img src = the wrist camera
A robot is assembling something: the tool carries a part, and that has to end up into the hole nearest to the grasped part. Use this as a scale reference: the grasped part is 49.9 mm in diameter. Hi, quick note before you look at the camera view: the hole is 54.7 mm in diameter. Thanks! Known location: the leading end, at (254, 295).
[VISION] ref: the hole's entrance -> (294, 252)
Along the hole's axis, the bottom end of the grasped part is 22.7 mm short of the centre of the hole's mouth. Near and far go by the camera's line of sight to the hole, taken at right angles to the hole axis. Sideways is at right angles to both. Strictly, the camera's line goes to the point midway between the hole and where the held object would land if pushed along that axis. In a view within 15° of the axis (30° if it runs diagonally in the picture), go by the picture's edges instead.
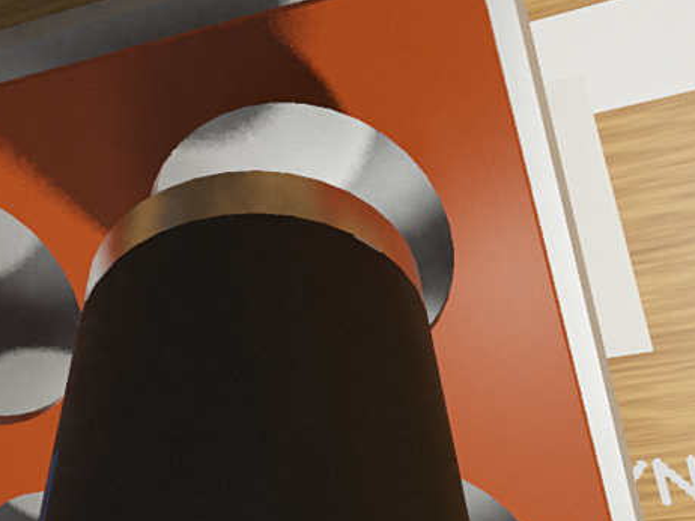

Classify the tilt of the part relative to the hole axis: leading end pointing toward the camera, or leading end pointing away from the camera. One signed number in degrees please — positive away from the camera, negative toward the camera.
-7
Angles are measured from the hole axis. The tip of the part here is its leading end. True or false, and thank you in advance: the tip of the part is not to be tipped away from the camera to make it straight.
False
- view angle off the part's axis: 43°
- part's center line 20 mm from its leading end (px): (254, 398)
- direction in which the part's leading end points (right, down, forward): [0.00, -0.58, 0.81]
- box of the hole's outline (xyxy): [146, 103, 453, 384]
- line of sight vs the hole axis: 30°
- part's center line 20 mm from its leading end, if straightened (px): (216, 370)
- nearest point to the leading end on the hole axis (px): (262, 320)
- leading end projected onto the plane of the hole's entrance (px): (287, 229)
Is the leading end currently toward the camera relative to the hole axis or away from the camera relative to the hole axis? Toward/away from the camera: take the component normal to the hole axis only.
toward
